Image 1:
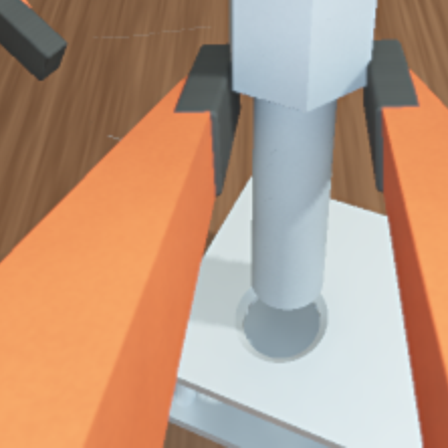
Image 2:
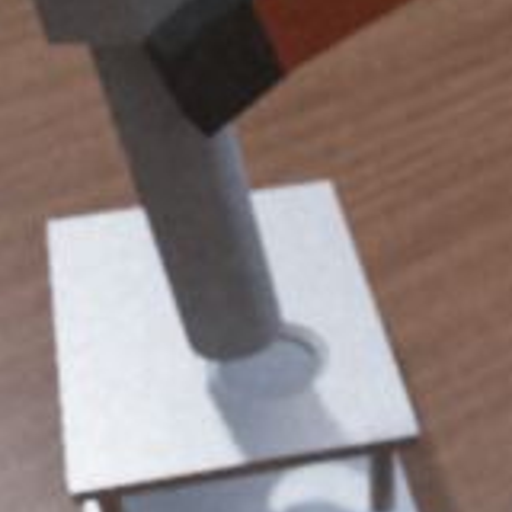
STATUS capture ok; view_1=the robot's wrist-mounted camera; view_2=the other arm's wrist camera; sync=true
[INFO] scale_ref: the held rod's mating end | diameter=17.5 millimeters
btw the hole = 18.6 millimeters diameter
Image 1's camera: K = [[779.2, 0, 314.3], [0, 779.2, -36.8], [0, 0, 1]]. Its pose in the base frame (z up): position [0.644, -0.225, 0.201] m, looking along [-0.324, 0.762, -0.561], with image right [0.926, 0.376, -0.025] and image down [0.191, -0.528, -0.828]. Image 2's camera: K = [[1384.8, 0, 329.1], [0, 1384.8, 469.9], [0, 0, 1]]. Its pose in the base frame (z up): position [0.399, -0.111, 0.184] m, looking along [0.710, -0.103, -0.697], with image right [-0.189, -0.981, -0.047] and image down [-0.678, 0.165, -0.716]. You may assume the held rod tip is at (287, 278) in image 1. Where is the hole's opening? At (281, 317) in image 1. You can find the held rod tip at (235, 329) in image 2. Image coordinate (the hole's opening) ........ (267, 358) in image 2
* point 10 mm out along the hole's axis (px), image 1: (279, 292)

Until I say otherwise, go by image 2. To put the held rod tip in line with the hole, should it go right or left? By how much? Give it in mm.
5 mm right

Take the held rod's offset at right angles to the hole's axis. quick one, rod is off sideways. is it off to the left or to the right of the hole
to the left
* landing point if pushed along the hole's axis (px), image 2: (239, 364)
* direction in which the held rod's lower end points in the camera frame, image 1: [-0.05, 0.89, 0.46]
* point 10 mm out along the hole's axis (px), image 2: (263, 314)

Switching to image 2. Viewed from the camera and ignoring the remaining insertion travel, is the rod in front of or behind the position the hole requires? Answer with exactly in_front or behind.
in_front

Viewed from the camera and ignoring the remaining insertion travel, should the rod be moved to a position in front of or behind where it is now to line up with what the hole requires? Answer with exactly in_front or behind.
behind
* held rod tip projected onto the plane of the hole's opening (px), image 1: (288, 297)
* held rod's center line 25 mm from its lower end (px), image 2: (199, 211)
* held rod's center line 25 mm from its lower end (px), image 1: (290, 201)

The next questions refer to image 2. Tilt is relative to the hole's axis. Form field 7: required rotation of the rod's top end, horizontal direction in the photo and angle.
Right, 8°
